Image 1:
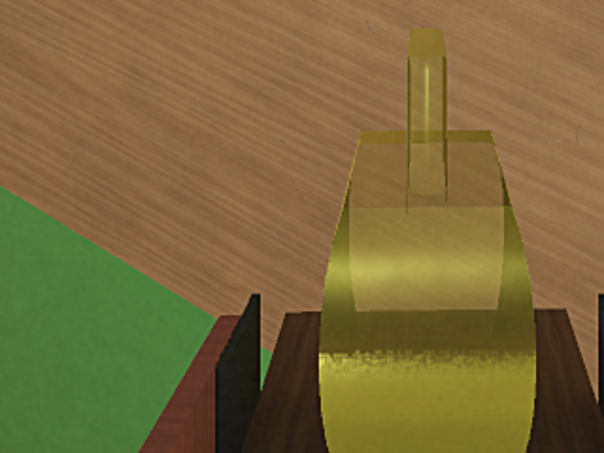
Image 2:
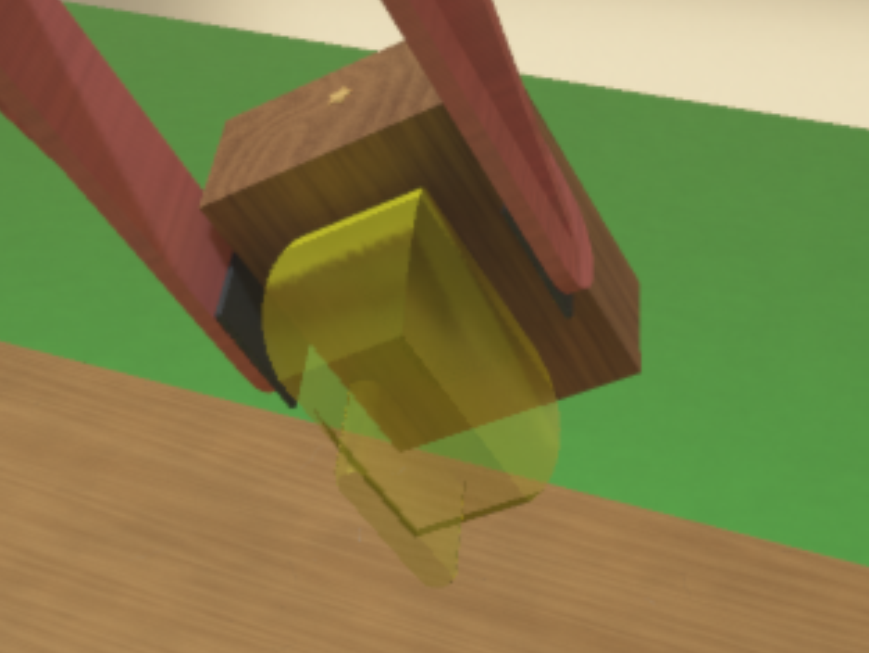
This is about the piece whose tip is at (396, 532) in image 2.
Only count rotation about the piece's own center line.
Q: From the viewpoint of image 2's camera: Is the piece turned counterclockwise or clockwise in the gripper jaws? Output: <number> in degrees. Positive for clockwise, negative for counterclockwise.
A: -2
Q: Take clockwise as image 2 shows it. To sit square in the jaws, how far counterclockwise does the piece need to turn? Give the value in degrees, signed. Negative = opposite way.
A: -2
